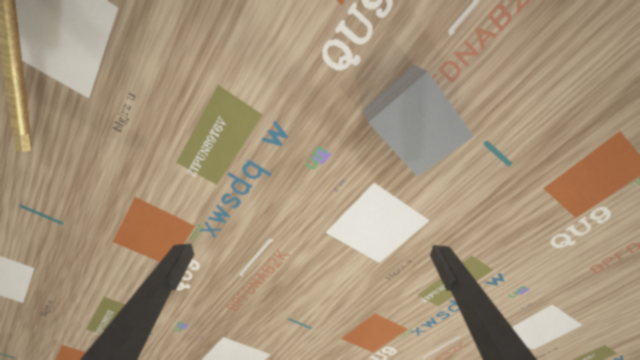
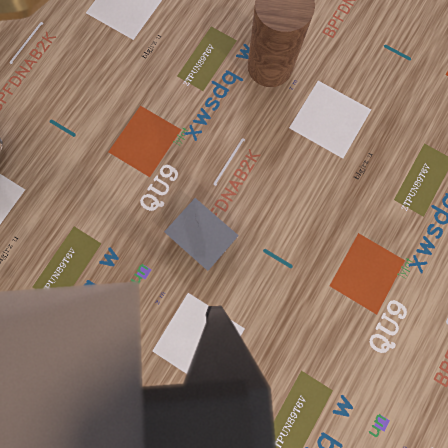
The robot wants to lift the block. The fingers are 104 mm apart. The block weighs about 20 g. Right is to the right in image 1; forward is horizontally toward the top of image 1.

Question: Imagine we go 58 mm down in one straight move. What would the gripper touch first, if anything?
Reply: The table
